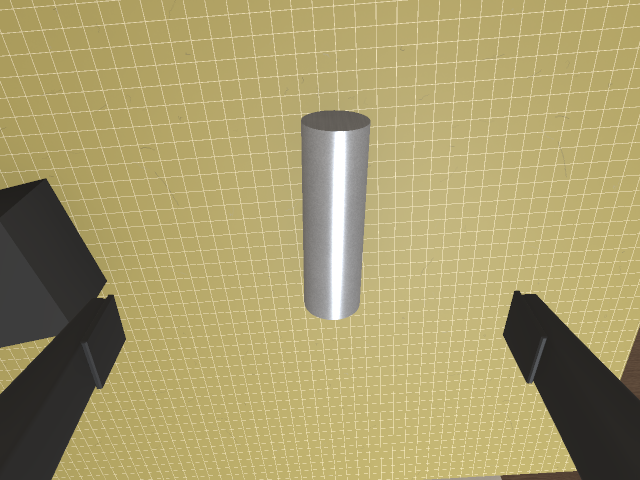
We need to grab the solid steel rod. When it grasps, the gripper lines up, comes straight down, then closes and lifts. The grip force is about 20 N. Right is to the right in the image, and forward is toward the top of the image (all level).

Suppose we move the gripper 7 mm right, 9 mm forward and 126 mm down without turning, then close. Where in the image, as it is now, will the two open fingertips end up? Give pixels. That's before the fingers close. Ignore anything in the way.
[228, 116] and [430, 115]

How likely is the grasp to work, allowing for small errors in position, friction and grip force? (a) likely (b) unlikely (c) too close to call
b
